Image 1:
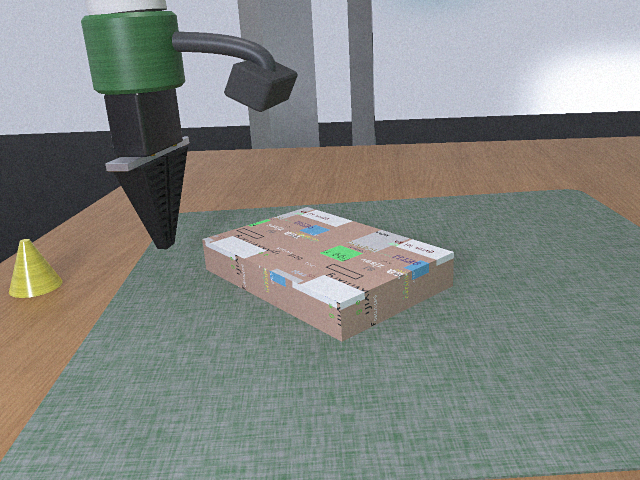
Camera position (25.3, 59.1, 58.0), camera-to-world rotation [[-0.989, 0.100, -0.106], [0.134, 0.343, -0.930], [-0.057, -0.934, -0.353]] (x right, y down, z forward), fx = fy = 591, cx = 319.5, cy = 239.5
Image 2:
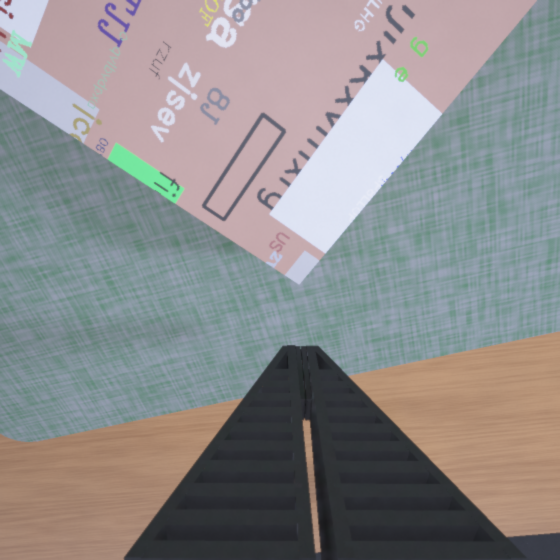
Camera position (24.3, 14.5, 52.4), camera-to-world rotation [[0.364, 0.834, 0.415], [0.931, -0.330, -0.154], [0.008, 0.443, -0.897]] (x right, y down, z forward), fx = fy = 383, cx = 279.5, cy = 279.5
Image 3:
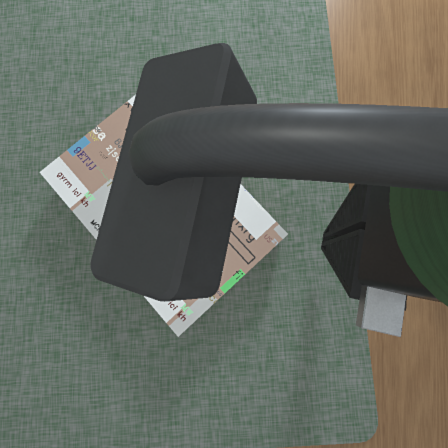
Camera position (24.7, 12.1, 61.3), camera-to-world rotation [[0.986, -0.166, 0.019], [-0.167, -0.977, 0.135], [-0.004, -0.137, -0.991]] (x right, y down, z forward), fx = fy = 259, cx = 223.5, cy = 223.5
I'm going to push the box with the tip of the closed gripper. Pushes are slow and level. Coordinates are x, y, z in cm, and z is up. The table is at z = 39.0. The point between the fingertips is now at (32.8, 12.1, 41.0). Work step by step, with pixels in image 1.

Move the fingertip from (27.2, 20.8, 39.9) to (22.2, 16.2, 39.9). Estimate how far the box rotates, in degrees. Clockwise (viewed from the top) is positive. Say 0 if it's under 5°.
Center of mass: (321, 261)
Path: (236, 295) to (298, 263)
Looking along the push, its line passes 1.9 cm left of the center of mass.
Pushing on the left turns it clockwise.
Answer: 22
